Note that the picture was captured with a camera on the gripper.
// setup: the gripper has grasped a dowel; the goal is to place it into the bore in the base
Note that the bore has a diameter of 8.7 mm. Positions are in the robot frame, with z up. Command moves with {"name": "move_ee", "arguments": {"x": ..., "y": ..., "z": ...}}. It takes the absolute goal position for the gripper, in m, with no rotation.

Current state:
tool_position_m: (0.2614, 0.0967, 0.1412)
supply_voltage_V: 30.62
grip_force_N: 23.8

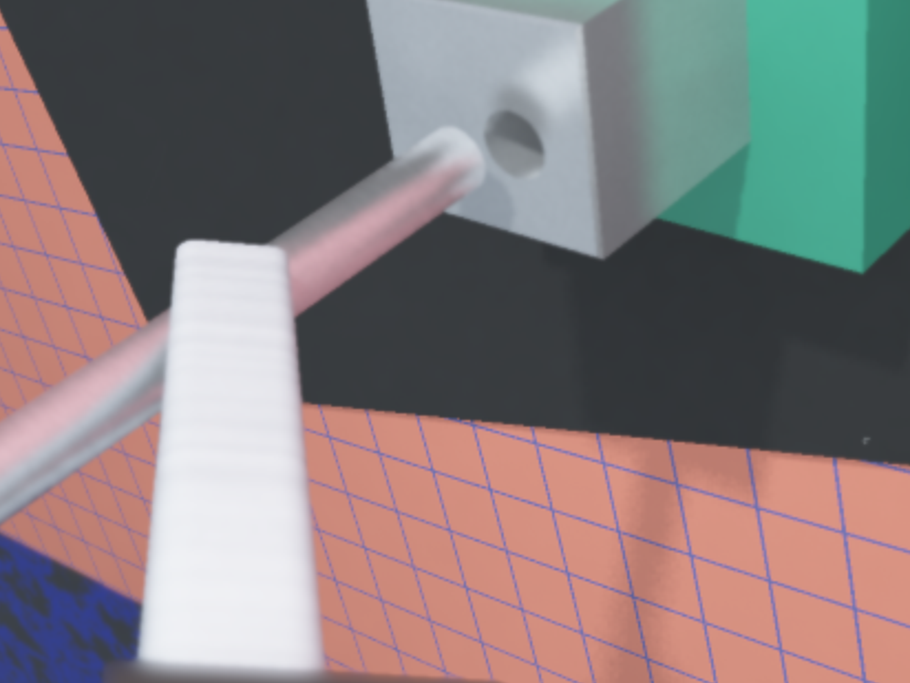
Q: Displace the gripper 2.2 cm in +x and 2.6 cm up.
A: {"name": "move_ee", "arguments": {"x": 0.2834, "y": 0.0967, "z": 0.1672}}
